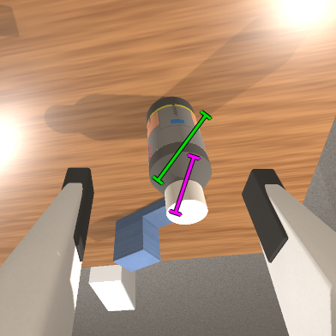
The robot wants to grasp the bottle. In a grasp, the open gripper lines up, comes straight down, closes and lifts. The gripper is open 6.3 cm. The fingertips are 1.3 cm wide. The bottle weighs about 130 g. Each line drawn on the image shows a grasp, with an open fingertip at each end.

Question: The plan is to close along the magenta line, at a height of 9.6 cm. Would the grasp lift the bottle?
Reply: Yes
